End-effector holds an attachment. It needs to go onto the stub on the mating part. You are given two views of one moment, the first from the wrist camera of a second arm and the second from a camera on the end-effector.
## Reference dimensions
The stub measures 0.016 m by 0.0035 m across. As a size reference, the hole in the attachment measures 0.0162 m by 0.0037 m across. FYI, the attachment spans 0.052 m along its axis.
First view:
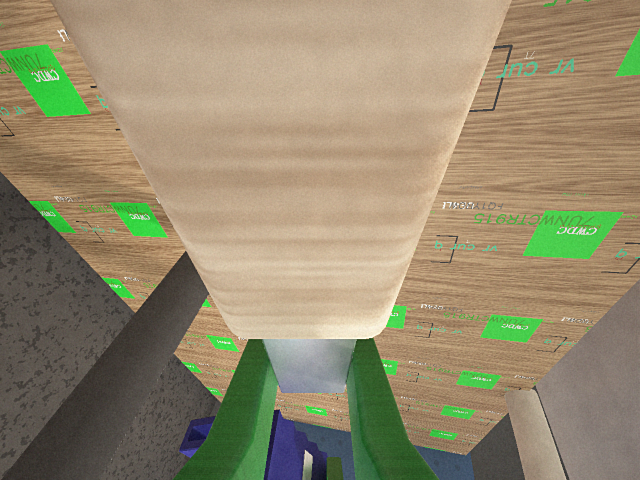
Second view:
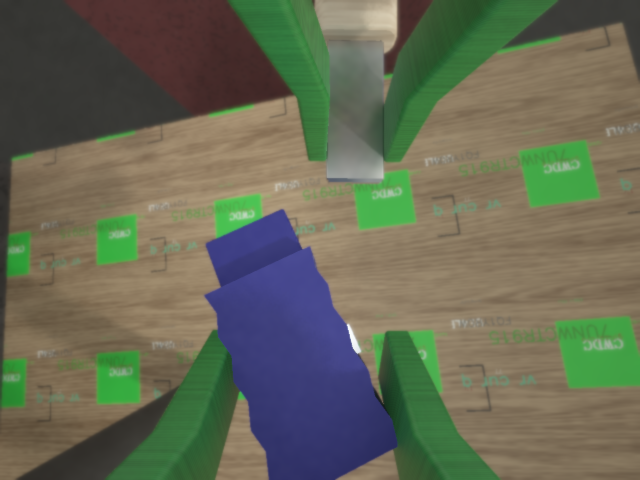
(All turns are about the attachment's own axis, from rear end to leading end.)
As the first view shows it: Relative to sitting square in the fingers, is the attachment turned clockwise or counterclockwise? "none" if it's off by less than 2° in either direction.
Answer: Clockwise
